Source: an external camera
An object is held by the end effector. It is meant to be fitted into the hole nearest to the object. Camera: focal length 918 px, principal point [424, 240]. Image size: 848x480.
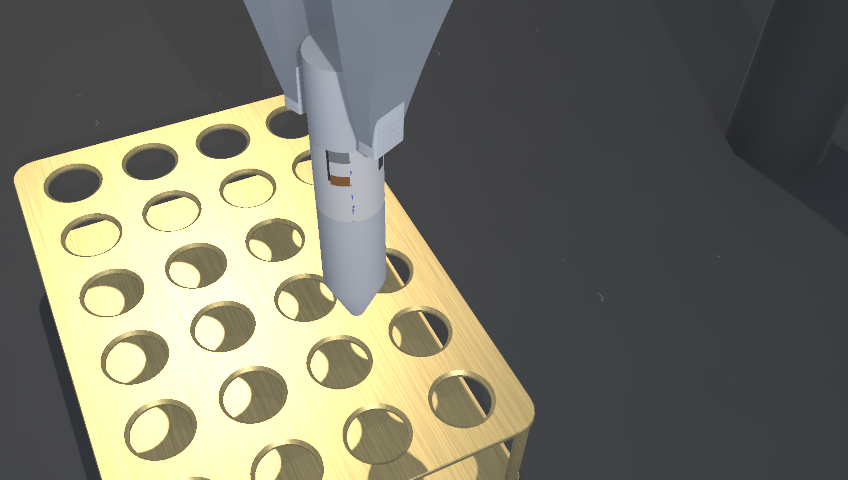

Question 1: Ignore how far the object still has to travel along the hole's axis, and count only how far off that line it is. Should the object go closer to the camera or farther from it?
Farther

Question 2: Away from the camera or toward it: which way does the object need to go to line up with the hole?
away

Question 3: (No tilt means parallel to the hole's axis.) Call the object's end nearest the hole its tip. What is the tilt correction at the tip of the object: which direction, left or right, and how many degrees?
Left, 2°

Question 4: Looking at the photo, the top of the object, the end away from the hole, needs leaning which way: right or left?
right

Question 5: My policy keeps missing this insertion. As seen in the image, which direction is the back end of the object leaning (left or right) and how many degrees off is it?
Left, 2 degrees

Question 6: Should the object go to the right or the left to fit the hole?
It should go to the left.

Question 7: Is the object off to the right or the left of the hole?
It's off to the right.

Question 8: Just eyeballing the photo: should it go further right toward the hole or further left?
It should go further left.
